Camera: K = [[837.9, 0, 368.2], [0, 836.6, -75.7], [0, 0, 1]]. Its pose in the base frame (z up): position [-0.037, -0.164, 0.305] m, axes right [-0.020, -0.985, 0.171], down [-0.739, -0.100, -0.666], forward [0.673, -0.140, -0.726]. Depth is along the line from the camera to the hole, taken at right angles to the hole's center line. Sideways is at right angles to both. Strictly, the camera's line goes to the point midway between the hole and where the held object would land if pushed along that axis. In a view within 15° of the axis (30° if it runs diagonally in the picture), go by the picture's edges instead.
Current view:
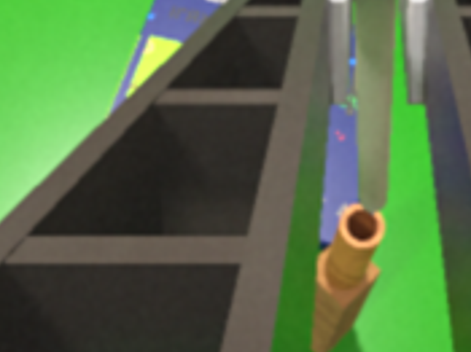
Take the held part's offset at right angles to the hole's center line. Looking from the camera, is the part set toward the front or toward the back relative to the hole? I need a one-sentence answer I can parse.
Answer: It is set toward the front.
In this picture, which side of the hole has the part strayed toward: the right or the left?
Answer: It has strayed toward the right.
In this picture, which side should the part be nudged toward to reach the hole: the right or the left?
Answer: It should be nudged toward the left.
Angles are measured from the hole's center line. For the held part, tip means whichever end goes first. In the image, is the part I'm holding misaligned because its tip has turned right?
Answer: Yes
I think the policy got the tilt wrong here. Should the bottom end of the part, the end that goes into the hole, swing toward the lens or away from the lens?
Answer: toward
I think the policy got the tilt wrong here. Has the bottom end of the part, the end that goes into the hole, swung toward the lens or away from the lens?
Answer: away
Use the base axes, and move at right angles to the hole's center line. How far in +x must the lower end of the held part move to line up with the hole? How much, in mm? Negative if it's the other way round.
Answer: 3.4
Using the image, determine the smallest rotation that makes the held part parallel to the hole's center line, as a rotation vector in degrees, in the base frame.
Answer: [10, 3, 0]
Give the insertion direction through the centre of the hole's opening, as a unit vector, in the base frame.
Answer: [0.00, 0.00, -1.00]
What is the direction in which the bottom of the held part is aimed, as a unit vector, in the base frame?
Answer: [0.05, -0.17, -0.98]
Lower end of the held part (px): (373, 213)
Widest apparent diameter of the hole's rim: 34 px
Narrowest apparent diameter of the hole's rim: 32 px
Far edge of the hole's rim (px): (368, 210)
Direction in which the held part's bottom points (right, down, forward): [0.00, 0.63, 0.78]
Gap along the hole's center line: 15.5 mm
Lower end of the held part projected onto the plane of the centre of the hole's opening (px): (362, 237)
